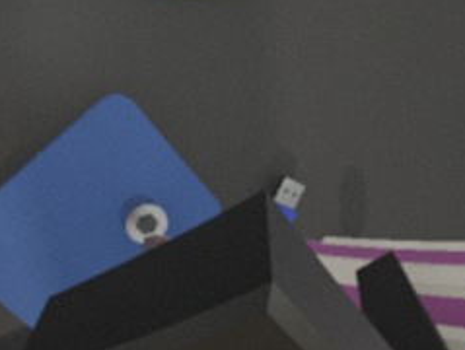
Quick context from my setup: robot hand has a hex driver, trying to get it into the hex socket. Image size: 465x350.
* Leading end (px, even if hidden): (151, 245)
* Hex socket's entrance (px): (147, 224)
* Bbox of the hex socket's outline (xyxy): [135, 213, 158, 234]
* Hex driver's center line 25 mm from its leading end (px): (185, 255)
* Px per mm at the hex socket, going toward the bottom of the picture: 2.4
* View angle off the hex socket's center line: 27.1 degrees
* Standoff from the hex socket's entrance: 14.4 mm
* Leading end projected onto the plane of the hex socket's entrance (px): (140, 230)
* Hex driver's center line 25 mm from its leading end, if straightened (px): (176, 277)
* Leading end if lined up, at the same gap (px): (159, 239)

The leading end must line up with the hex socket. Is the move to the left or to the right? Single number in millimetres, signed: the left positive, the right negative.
-2.7

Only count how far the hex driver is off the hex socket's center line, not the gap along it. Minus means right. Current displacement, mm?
2.7 mm

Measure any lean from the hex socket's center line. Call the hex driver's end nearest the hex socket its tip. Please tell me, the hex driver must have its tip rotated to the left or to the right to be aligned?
To the right.

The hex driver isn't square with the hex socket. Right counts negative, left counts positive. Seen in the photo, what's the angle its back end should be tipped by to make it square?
8.2°

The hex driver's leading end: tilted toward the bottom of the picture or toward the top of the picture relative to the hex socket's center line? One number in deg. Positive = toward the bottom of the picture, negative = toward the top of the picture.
15.4

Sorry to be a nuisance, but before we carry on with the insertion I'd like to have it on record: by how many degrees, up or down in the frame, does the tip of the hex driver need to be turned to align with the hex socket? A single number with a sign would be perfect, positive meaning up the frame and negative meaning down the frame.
+15.4°
